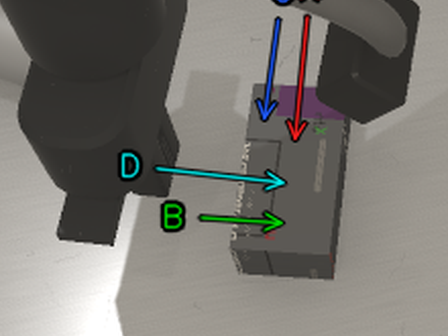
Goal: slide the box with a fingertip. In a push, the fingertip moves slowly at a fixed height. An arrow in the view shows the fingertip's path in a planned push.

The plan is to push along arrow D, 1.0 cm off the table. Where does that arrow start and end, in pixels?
From [156, 168] to [283, 182]

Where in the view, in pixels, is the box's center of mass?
[293, 180]

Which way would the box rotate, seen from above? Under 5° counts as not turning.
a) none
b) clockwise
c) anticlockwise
a
